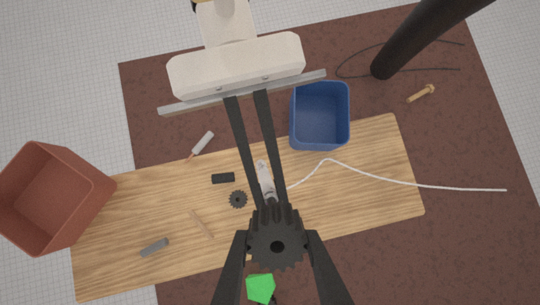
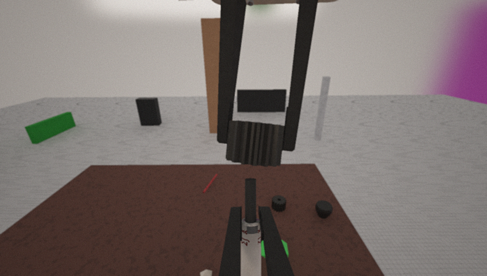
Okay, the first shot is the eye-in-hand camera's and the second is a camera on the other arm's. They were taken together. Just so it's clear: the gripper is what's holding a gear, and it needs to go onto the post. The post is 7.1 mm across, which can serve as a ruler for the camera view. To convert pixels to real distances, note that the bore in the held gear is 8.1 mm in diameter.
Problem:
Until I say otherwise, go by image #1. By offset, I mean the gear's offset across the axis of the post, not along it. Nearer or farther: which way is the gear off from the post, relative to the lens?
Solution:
Nearer
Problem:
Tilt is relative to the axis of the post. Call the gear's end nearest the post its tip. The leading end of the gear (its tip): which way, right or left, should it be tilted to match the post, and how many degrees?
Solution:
Left, 6°
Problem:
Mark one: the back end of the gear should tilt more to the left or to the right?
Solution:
right
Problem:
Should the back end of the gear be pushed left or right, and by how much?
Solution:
Right, 6°
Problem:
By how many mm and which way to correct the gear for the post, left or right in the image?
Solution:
1 mm right
